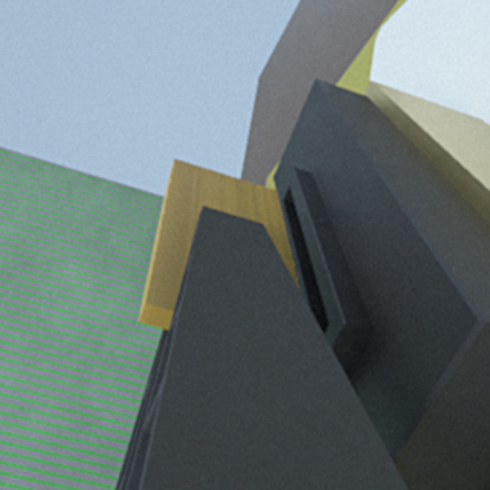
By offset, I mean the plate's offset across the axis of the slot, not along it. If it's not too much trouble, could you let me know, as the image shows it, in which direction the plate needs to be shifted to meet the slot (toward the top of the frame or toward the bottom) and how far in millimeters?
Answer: Toward the top of the frame, 3.7 mm

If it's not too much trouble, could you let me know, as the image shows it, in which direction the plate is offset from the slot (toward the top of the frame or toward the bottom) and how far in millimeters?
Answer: Toward the bottom of the frame, 3.7 mm

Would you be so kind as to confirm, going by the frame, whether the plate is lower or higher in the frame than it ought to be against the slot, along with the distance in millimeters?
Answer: Lower, 3.7 mm

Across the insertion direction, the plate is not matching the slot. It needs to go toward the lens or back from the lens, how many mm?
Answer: Back from the lens, 14.7 mm.

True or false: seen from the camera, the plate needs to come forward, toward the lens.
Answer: False

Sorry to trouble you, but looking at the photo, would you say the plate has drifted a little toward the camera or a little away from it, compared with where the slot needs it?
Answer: toward
